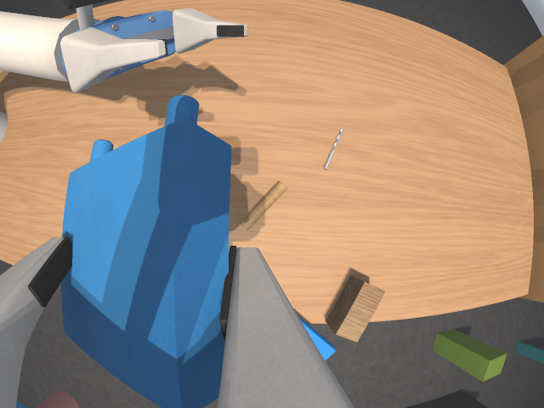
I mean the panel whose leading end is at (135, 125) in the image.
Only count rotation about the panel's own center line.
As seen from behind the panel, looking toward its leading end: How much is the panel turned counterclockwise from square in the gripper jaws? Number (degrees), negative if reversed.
+28

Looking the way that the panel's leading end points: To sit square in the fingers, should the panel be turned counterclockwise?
No

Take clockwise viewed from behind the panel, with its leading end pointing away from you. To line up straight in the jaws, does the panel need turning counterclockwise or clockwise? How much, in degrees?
28° clockwise
